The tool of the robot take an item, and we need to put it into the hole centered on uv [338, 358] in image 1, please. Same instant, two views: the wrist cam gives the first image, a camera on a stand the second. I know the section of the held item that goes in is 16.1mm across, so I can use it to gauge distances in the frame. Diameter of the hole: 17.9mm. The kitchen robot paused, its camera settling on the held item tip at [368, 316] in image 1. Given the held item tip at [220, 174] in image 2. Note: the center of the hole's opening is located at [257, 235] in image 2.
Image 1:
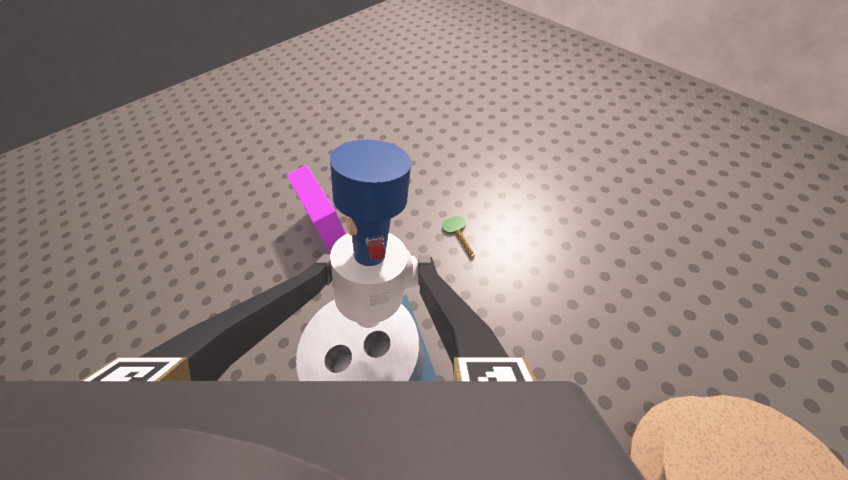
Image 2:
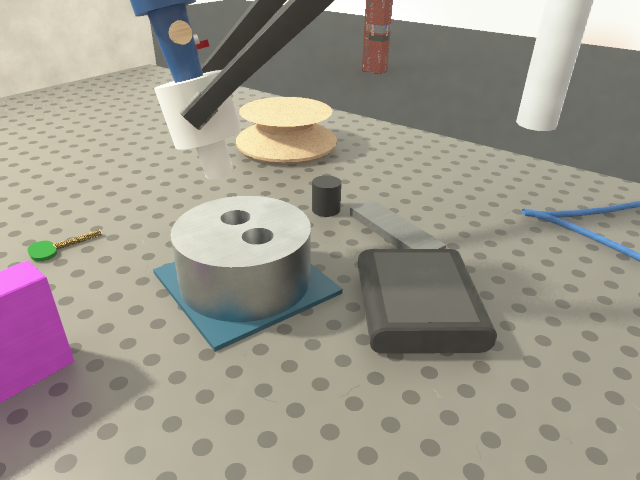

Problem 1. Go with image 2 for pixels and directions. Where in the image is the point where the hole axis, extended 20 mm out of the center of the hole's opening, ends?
[255, 204]
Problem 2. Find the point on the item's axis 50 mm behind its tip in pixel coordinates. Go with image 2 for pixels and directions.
[190, 84]
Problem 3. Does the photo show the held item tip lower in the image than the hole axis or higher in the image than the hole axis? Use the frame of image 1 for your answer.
Higher
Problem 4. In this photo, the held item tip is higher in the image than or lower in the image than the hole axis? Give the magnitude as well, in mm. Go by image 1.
Higher, 15.2 mm
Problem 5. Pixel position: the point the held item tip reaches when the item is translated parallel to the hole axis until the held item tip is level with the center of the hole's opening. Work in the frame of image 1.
[378, 333]
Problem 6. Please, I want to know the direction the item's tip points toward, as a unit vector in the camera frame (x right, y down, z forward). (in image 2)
[0.23, 0.89, 0.40]
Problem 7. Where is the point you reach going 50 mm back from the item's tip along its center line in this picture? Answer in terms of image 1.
[369, 258]
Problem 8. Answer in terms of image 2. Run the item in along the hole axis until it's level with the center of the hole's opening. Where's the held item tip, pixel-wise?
[224, 218]
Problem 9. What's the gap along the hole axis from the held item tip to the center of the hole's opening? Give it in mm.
28.7 mm
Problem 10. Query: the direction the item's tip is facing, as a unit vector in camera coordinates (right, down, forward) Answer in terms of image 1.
[-0.12, 0.72, 0.68]
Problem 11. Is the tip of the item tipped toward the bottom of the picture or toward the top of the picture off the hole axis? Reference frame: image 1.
Down
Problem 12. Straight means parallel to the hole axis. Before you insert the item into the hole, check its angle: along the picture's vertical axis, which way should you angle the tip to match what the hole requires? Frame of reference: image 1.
Up
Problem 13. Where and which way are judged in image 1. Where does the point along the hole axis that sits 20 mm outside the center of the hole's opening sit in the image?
[328, 348]
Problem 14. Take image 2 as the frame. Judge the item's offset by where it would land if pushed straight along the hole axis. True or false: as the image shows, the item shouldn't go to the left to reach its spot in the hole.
True
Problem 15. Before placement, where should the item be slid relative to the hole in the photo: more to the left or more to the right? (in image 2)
It should be slid more to the right.
